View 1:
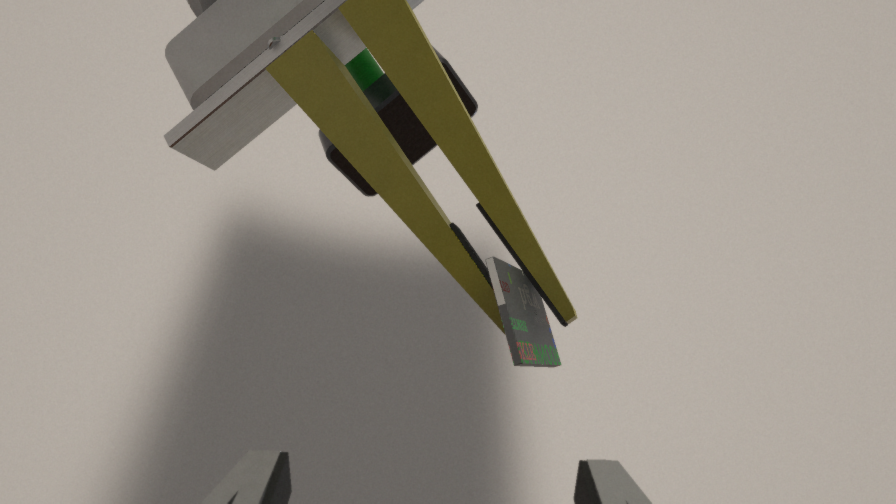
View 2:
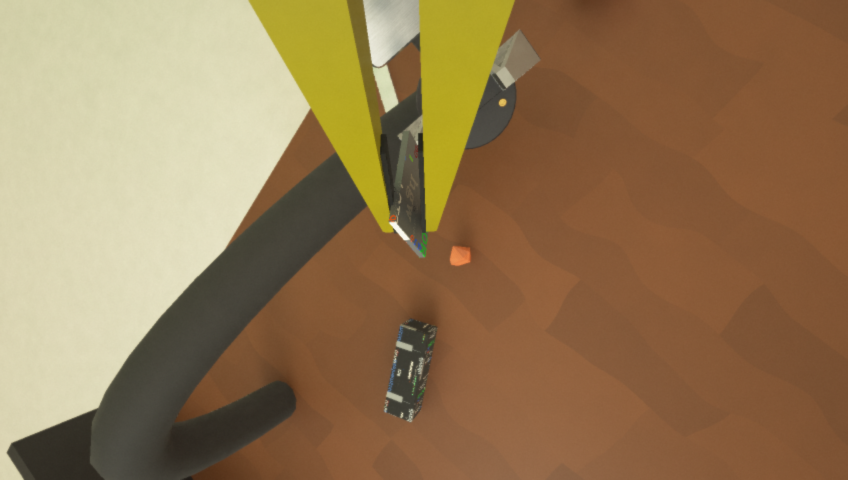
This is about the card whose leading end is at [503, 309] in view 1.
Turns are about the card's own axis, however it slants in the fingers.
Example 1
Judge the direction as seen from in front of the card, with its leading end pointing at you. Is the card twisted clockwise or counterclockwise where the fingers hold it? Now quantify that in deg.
Clockwise, 19°
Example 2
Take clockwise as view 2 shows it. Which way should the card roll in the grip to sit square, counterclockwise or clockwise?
Clockwise
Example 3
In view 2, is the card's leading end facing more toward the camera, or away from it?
Away
